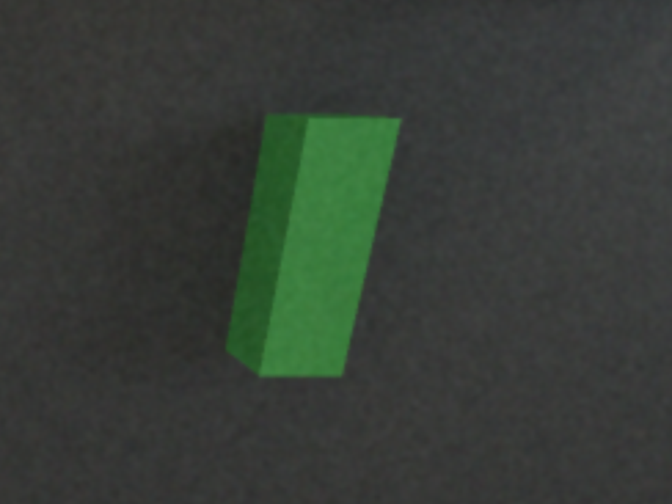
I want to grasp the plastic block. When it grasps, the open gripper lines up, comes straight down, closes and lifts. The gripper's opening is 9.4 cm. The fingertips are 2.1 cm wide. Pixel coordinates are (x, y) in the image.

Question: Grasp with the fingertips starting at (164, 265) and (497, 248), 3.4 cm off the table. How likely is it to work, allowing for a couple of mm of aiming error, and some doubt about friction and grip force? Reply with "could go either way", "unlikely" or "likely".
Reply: unlikely
